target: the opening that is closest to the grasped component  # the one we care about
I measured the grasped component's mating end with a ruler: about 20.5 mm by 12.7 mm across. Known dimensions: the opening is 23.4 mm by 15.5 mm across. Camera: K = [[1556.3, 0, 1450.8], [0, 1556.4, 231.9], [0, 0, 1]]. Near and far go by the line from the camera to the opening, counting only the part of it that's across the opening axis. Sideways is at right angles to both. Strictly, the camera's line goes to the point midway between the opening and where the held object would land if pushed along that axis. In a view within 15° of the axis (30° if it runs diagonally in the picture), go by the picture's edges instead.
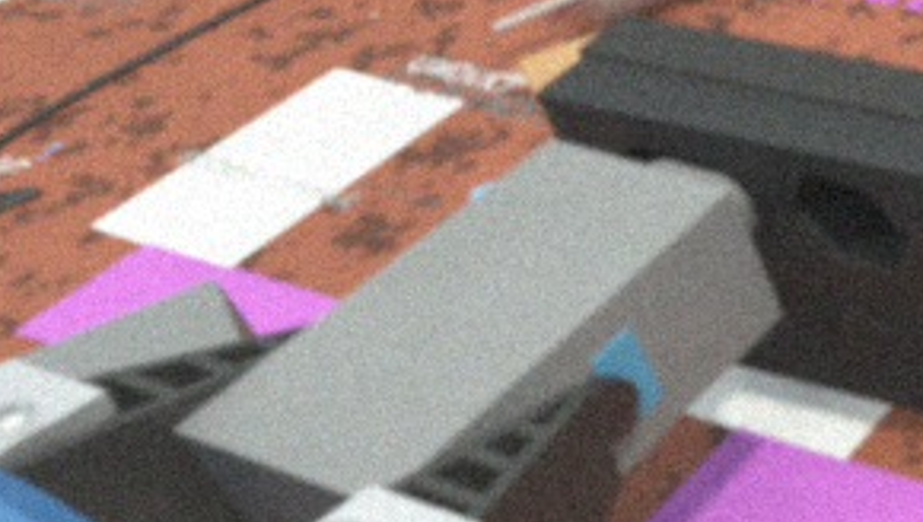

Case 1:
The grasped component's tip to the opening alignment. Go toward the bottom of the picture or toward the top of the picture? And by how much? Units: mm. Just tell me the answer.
3.2 mm up
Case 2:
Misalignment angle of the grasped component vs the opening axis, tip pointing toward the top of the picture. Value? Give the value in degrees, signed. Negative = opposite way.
-1
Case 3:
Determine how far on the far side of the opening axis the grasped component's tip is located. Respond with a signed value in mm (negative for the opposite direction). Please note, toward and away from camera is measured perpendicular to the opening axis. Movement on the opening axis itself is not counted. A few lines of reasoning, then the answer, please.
Tip at (705, 195), opening at (682, 188)
Gap along the axis ≈ 0.5 mm
Pushed straight in, it lands at (707, 193)
Its miss has a component of 12.4 px nearer to the camera
Scale that way ≈ 3.2 px/mm
Offset = 12.4 / 3.2 = 3.9 mm
Answer: -3.9
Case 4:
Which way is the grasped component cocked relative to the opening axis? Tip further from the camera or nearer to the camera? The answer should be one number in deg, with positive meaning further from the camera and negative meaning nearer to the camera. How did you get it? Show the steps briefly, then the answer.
Tip at (705, 195)
50 mm back along its center line: (468, 404)
If it were straight, that would be at (477, 406)
The difference has a component of 4.8 px further from the camera
At about 2.86 px/mm, that's 4.8 / 2.86 = 1.7 mm
Its tail end leans asin(1.7 / 50) = 2° that way, so its tip points nearer to the camera
Answer: -2
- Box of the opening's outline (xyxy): [621, 146, 744, 229]
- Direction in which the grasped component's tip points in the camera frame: [0.36, -0.63, 0.69]
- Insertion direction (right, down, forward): [0.32, -0.63, 0.71]
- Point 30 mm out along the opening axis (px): (553, 305)
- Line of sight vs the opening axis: 59 degrees
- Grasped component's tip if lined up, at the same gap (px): (680, 190)
